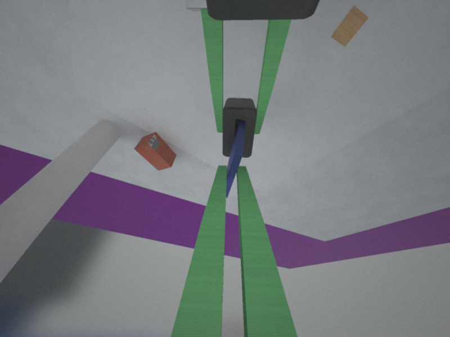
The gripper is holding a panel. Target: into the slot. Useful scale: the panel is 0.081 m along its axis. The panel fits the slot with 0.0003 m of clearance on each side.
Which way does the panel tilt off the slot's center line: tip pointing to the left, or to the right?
right

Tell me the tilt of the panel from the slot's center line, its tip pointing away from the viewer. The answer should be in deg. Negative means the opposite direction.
1

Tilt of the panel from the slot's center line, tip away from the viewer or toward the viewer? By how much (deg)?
away, 1 degree

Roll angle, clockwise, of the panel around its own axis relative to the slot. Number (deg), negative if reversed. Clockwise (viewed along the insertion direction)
13

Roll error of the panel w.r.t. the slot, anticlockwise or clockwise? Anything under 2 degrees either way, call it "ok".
clockwise

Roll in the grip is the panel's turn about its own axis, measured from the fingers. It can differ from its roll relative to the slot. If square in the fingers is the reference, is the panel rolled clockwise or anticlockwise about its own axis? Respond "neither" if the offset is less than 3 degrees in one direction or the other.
clockwise

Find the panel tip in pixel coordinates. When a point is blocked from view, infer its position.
[237, 138]

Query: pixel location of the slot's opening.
[237, 138]

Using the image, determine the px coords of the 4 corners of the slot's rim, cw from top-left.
[235, 119], [241, 119], [238, 154], [233, 154]

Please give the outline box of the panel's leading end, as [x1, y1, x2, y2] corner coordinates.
[230, 119, 245, 154]

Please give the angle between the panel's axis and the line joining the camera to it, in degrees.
24 degrees

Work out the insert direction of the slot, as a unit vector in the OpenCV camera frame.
[0.08, -0.58, 0.81]

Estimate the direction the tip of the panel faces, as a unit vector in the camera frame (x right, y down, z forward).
[0.14, -0.57, 0.81]

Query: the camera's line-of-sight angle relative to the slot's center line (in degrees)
25 degrees

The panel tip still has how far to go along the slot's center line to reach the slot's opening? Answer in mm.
Hard to tell from this far: about 0 to 11 mm. A closer look would settle it.

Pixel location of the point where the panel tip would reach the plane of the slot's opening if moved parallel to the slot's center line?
[237, 138]

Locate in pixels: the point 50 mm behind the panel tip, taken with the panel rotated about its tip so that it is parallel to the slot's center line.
[236, 159]
